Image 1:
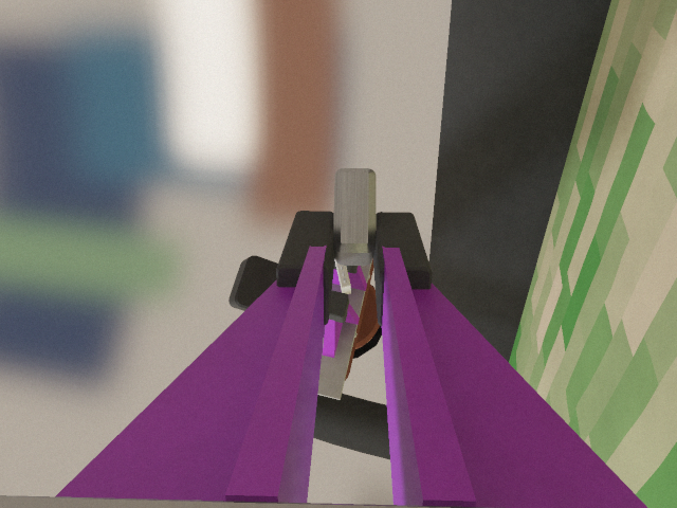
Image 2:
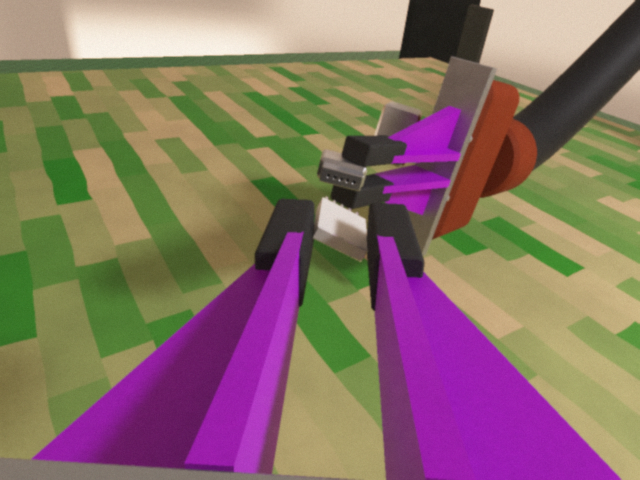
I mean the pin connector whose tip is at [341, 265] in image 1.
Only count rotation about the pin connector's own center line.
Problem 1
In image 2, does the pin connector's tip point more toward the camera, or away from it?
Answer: away
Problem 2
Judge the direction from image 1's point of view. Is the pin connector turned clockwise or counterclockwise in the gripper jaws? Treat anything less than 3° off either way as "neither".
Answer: counterclockwise
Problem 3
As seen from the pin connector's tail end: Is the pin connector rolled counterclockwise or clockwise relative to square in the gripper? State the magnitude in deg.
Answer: clockwise, 25.9°
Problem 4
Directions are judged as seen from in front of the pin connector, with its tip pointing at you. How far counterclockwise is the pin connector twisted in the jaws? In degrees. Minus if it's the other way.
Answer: 25.9
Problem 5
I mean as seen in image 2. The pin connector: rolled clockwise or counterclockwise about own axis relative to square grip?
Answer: clockwise
